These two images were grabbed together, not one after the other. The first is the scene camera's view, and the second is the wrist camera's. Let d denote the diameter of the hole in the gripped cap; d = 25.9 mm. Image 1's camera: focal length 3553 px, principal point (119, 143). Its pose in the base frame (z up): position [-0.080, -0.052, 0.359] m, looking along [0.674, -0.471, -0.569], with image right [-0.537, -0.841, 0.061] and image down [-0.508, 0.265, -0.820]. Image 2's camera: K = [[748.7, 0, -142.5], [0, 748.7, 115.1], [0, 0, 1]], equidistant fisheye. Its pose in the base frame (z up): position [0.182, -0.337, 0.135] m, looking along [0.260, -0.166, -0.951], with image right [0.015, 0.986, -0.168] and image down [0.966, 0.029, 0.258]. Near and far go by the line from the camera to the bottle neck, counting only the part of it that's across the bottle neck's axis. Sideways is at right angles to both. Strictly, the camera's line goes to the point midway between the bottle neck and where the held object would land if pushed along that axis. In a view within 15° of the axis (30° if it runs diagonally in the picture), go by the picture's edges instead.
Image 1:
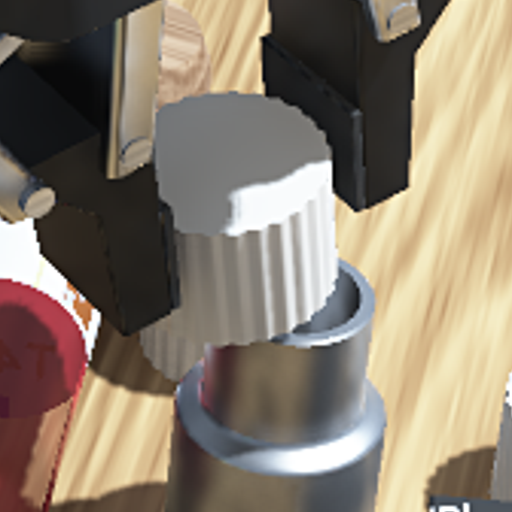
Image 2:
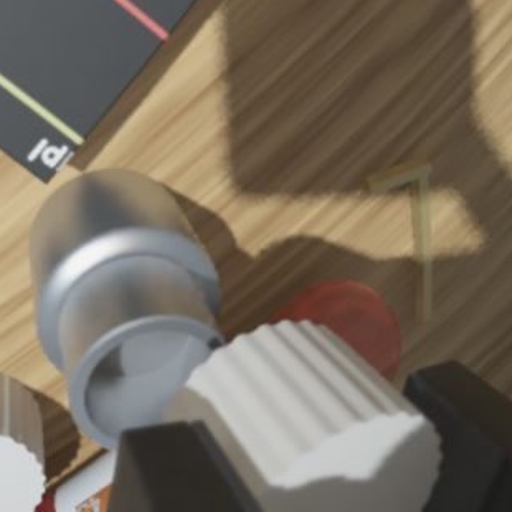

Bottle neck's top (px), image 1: (293, 292)
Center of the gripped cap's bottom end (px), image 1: (231, 272)
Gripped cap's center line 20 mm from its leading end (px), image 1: (222, 167)
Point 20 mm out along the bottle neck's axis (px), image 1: (306, 181)
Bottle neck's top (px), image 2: (153, 391)
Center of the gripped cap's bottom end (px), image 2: (257, 420)
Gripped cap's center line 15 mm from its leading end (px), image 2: (311, 491)
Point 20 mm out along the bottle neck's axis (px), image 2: (180, 487)
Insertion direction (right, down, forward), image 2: [0.17, -0.26, 0.95]
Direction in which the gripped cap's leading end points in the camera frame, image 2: [-0.01, -0.24, 0.97]
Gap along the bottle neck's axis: 9.1 mm
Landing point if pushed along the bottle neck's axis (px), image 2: (240, 381)
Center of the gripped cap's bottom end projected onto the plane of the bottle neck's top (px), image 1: (226, 322)
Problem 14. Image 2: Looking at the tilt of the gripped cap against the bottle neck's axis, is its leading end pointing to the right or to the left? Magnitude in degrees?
Left, 10°
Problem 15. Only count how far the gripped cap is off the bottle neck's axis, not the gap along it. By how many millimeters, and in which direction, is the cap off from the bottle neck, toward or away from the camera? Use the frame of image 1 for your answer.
8.9 mm toward the camera
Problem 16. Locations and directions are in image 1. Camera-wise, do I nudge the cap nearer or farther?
farther
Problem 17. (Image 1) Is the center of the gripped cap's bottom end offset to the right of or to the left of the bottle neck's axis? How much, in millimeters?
Left, 9.2 mm
